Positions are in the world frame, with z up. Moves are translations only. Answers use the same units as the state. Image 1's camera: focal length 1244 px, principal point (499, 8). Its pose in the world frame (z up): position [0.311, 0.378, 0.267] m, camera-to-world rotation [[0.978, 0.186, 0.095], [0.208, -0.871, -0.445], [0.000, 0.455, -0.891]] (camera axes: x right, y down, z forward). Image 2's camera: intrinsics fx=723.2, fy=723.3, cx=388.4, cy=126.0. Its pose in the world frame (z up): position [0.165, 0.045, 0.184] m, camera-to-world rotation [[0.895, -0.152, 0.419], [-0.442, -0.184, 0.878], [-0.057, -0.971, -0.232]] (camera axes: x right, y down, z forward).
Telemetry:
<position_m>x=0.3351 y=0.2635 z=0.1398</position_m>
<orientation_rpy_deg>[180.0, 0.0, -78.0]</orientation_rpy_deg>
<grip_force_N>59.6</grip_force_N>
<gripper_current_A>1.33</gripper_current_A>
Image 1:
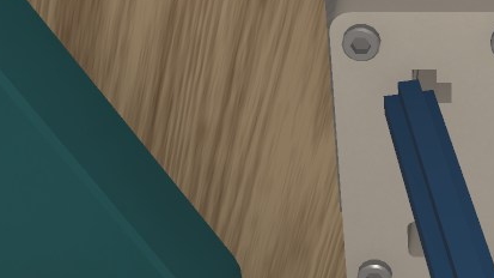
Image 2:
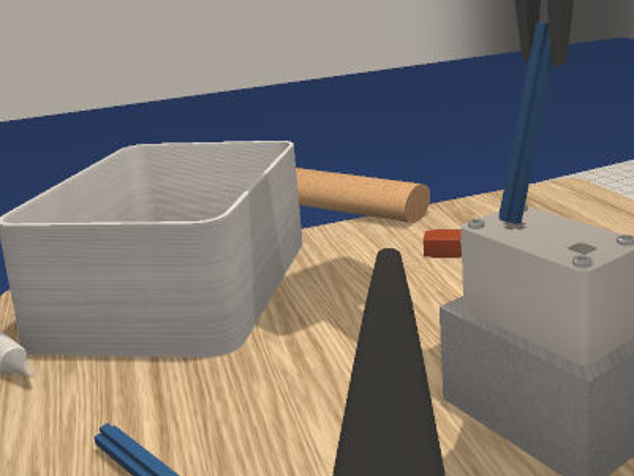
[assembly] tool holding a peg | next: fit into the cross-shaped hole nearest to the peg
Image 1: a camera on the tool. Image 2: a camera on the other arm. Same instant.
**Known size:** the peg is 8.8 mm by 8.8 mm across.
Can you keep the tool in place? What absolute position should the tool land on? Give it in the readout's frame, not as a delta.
x=0.3351 y=0.2635 z=0.1398
